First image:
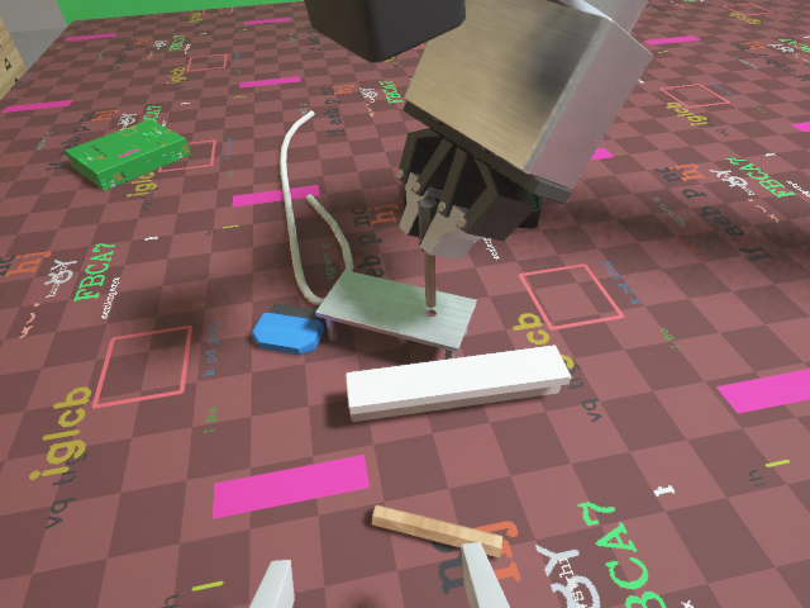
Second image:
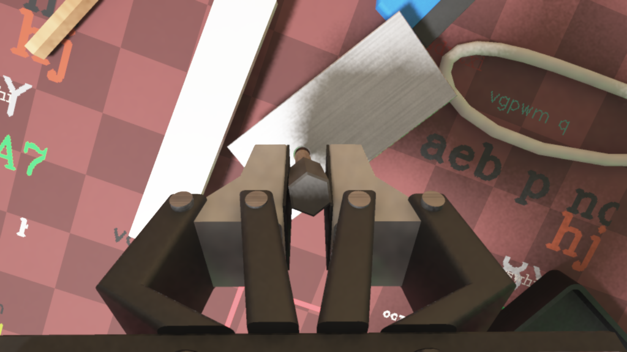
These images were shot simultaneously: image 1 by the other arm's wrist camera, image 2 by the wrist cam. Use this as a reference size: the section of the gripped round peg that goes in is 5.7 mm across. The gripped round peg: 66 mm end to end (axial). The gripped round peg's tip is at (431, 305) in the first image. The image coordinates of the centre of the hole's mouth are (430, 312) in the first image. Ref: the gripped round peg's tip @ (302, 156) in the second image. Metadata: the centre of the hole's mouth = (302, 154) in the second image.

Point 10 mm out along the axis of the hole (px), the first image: (431, 299)
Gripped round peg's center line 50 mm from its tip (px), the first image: (428, 229)
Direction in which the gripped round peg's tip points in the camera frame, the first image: [0.07, 0.75, 0.66]
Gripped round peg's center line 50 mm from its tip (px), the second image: (307, 181)
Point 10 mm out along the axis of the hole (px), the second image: (302, 158)
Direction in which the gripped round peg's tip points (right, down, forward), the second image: [-0.06, -0.16, 0.99]
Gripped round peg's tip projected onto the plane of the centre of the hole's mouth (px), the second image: (302, 155)
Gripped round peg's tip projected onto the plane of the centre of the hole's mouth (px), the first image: (430, 312)
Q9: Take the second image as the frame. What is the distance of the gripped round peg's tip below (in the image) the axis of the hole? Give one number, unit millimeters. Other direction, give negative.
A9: +0.1
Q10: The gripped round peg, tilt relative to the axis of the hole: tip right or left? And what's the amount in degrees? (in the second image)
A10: Left, 2.3°
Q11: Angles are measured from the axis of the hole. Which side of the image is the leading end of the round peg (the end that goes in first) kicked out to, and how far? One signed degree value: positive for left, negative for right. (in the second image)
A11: 2.3°
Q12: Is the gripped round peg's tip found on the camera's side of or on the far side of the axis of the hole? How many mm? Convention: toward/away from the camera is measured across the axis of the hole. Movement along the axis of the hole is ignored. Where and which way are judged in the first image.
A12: Far side, 0.1 mm
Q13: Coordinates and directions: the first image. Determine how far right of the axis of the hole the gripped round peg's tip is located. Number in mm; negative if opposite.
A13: 0.0
